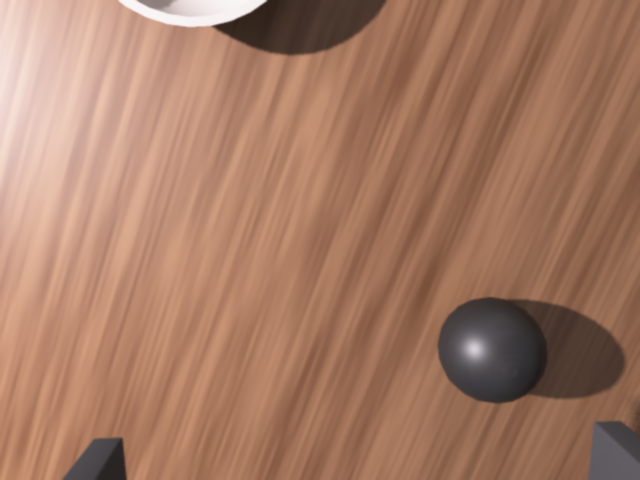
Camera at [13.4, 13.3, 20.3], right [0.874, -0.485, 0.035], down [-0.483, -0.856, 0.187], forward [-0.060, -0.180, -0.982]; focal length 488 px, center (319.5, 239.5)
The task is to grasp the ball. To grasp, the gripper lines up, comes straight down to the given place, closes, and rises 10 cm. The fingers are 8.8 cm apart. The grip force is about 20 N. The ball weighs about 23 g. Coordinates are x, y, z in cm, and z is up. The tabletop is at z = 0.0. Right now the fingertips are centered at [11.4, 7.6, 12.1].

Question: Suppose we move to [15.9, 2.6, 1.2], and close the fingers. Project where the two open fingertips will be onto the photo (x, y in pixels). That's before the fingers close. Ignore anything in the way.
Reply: [377, 346] and [584, 340]

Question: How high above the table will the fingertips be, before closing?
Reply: 1.2 cm

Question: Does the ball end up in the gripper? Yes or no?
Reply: Yes
